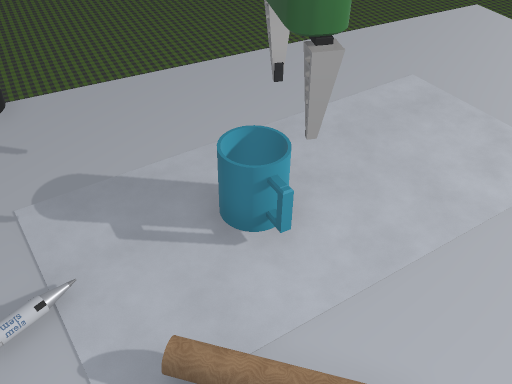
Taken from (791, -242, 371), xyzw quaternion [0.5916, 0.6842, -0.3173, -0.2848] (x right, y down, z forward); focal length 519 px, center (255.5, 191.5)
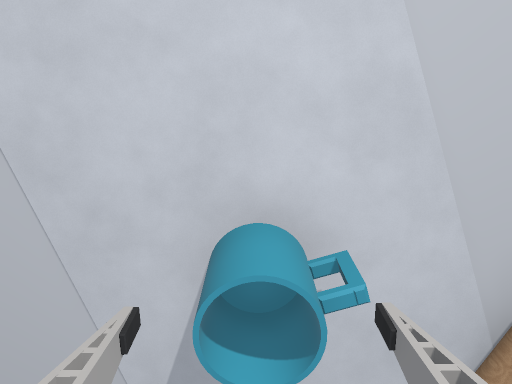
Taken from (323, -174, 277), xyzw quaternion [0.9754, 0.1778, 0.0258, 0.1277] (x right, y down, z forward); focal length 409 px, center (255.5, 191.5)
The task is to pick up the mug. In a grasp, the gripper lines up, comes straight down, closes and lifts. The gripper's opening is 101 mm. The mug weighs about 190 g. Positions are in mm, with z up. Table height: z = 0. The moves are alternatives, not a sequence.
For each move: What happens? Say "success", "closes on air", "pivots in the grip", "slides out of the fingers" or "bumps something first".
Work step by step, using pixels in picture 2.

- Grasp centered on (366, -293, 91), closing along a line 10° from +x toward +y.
Open fingertips: (153, 319) and (345, 350)
Their height above the table: 91 mm
Way in: clear.
Between the pads: nothing. They close 9 mm short of it.
Answer: closes on air

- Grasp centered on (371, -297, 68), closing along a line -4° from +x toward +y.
Open fingertips: (175, 286) and (334, 351)
Their height above the table: 68 mm
Way in: clear.
The fingers overlap it by 14 mm from their tips.
Width at the pads: 73 mm
Once gripped, the pads press on it head-on.
Weight: about 190 g
Center of mass: (267, 291), 4 mm horizontally from the middle of where it's gripped
The pads can hold that.
Answer: success

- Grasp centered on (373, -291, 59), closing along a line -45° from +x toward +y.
Open fingertips: (228, 231) and (297, 369)
Their height above the table: 59 mm
Way in: clear.
The fingers overlap it by 23 mm from their tips.
Width at the pads: 73 mm
Once gripped, the pads press on it head-on.
Weight: about 190 g
Center of mass: (267, 291), 1 mm horizontally from the middle of where it's gripped
The pads can hold that.
Answer: success

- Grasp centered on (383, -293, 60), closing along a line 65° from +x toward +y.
Open fingertips: (219, 362) and (341, 257)
Their height above the table: 60 mm
Way in: clear.
The fingers overlap it by 23 mm from their tips.
Width at the pads: 72 mm
Once gripped, the pads press on it head-on.
Weight: about 190 g
Center of mass: (267, 291), 5 mm horizontally from the middle of where it's gripped
The pads can hold that.
Answer: success

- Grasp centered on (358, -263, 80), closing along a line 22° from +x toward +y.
Open fingertips: (161, 273) and (352, 269)
Their height above the table: 80 mm
Way in: clear.
The fingers overlap it by 3 mm from their tips.
They meet a corner or a slope.
That's too steep for friction to hold.
Answer: slides out of the fingers

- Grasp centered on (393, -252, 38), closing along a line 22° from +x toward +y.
Open fingertips: (235, 245) and (396, 242)
Their height above the table: 38 mm
Way in: a finger hits the mug at (230, 281).
Answer: bumps something first

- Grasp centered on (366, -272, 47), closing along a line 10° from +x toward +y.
Open fingertips: (183, 249) and (344, 277)
Their height above the table: 47 mm
Way in: a finger hits the mug at (352, 303).
Answer: bumps something first
